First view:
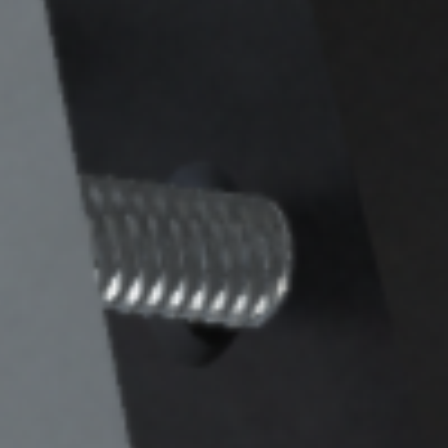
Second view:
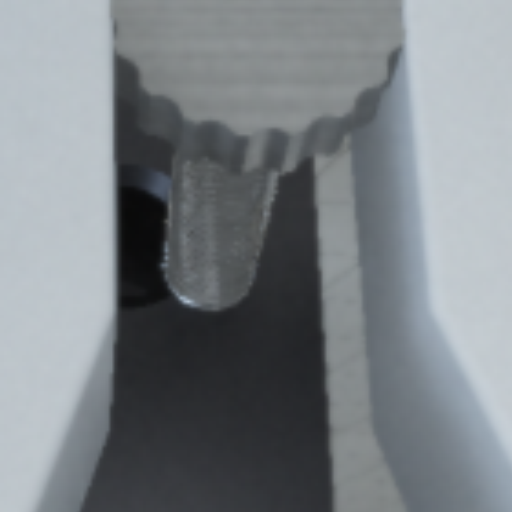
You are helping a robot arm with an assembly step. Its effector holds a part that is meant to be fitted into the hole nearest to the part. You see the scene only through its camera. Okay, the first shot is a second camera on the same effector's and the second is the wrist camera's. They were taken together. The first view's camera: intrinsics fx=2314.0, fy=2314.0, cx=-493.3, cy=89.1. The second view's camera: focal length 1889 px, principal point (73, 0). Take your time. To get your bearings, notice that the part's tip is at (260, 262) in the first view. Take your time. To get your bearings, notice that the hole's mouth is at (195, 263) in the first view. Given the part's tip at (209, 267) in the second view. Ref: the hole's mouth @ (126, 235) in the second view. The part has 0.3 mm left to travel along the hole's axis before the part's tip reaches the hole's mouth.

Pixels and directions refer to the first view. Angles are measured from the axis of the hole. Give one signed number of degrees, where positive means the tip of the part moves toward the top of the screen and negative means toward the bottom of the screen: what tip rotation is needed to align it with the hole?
3

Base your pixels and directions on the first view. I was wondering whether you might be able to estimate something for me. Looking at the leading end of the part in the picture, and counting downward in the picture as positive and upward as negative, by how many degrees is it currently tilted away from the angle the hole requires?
+3°

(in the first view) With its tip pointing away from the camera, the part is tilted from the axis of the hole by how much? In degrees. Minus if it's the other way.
-2

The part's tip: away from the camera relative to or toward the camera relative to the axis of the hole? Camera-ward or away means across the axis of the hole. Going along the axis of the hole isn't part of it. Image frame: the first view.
toward

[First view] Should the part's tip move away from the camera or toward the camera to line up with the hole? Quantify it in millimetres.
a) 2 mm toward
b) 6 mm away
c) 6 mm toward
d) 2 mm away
b
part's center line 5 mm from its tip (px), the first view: (158, 249)
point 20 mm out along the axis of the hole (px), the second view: (140, 116)
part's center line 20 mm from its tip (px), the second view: (232, 133)
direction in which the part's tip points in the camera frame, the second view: [0.00, 0.49, 0.87]
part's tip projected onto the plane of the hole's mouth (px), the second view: (208, 269)
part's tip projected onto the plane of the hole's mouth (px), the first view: (266, 262)

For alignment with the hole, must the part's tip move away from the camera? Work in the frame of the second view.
yes

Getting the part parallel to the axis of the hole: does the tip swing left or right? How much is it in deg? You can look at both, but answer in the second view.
left, 1°

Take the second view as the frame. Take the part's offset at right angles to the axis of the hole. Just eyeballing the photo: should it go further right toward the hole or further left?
It should go further left.

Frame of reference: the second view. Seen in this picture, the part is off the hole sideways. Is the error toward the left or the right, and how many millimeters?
Toward the right, 6 mm
